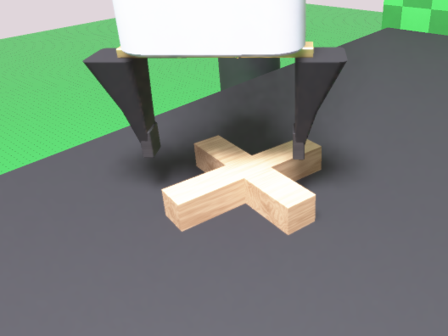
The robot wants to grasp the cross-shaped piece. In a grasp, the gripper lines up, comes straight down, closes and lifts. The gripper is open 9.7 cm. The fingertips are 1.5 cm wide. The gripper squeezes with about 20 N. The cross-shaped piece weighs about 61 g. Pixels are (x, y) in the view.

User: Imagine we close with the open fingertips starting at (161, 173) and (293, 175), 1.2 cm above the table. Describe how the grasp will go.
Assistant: It's held firmly, and lifts cleanly.
